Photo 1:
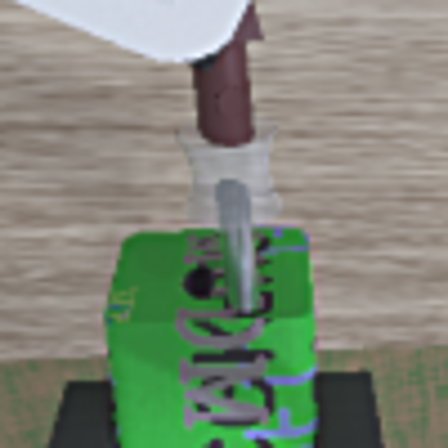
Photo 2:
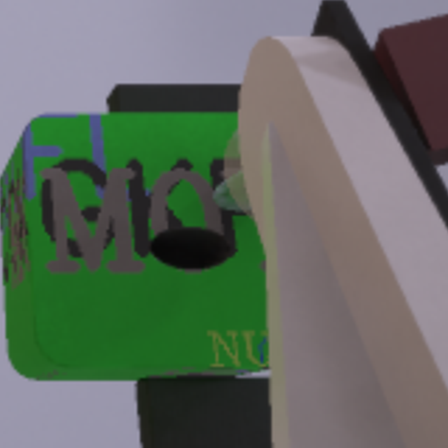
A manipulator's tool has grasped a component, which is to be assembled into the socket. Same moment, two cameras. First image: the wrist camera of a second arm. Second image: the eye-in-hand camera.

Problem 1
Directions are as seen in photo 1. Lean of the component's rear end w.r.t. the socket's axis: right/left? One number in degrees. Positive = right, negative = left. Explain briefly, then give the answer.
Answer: Tip at (242, 296)
30 mm back along its center line: (224, 110)
If it were straight, that would be at (232, 109)
The difference has a component of 8.7 px left
At about 7.04 px/mm, that's 8.7 / 7.04 = 1.2 mm
Its rear end leans asin(1.2 / 30) = 2° that way, so its tip points right
Final answer: -2
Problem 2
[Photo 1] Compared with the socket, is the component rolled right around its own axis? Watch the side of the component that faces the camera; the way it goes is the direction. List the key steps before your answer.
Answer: Across its tip, its midline runs from (228, 299) to (256, 294)
Matched to the socket, that would run from (227, 297) to (257, 295)
So it's rolled about 13° right
Final answer: yes
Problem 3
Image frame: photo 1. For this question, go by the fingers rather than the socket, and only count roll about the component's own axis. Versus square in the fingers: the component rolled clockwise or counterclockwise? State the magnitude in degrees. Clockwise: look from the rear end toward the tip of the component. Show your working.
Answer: Across its tip, its midline runs from (228, 299) to (256, 294)
Square in the fingers, that would run from (227, 297) to (257, 295)
So it's rolled about 13° counterclockwise
Final answer: counterclockwise, 13 degrees
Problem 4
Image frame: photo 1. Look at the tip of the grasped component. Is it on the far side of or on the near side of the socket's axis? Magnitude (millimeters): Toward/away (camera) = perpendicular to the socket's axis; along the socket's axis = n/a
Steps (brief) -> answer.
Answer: Photo 1: tip at (242, 296), socket at (199, 281)
Photo 2: tip at (248, 191), socket at (190, 248)
Let g be the gap along the axis, d the offset away from photo 1's camera, and s the offset to the right in photo 1
s ≈ 6.6 mm
In photo 1 it looks -2.8 mm out along the axis: 0.89 g + 0.45 d - 0.01 s = -2.8
In photo 2 it looks 10.6 mm out along the axis: 0.3 g - 0.86 d + 0.4 s = 10.6
Solving: g = 1.4 mm, d = -8.8 mm
Final answer: near side, 8.8 mm
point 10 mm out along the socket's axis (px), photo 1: (195, 225)
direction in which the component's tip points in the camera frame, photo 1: [0.08, 0.89, 0.44]
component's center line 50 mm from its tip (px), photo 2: (420, 103)
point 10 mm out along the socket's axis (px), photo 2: (211, 235)
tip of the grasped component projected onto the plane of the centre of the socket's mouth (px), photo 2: (245, 193)
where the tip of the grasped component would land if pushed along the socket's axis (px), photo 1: (242, 304)
